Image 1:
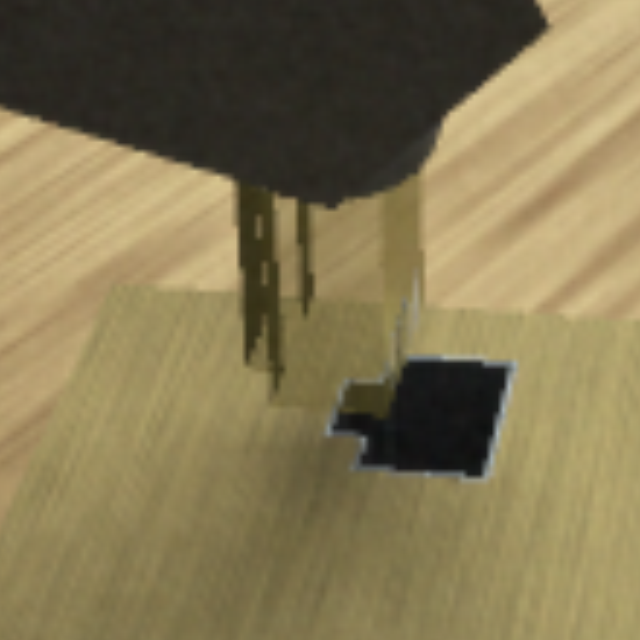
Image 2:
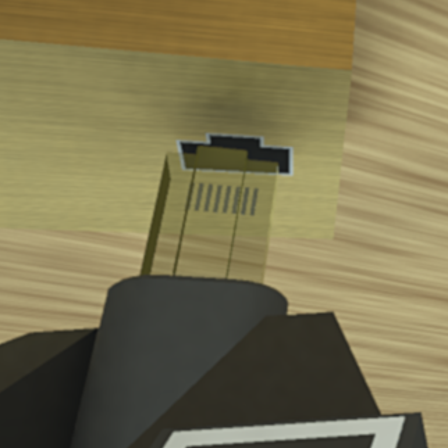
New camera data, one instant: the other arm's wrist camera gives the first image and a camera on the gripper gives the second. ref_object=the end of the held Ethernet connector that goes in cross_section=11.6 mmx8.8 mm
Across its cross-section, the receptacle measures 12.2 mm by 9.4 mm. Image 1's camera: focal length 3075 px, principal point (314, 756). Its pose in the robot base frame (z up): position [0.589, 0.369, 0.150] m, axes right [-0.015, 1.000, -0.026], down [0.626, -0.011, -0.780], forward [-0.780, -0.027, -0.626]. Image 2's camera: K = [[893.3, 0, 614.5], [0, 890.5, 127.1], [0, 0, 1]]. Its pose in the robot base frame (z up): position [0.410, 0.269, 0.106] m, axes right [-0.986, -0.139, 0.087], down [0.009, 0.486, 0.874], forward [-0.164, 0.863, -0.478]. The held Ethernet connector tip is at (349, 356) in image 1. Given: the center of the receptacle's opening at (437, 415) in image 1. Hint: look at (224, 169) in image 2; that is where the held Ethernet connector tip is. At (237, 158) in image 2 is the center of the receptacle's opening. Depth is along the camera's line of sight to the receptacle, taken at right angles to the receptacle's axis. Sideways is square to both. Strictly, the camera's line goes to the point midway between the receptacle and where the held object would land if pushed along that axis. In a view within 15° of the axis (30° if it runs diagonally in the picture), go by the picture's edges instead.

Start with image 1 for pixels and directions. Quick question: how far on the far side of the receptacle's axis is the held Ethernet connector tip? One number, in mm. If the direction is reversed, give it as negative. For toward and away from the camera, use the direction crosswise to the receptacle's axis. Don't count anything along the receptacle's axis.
0
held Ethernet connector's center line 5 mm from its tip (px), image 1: (346, 281)
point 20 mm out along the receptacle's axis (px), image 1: (436, 100)
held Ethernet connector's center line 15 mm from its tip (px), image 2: (201, 294)
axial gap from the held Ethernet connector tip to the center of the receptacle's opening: 4 mm
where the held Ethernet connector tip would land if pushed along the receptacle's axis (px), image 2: (228, 138)
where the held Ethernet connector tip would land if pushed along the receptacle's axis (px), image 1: (350, 415)

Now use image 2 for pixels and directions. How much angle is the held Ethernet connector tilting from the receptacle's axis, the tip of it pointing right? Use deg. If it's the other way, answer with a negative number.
2

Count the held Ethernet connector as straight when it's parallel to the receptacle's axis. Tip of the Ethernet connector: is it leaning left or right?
Right.

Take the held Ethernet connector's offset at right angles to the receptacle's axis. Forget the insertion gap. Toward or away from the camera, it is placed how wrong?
Too much toward the camera

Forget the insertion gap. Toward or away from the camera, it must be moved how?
Away from the camera
